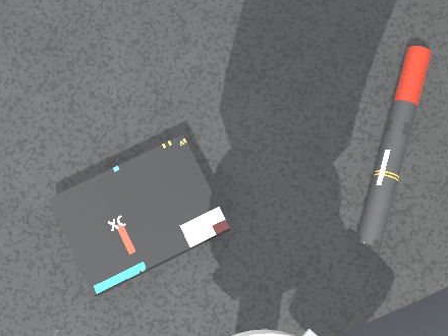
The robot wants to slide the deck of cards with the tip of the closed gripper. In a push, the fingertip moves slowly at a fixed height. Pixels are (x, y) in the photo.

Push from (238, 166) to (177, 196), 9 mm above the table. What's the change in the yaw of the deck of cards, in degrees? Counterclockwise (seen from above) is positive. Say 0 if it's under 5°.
0

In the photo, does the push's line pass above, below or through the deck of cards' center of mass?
Through it

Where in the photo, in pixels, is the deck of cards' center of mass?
(140, 215)

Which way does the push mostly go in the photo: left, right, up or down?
left
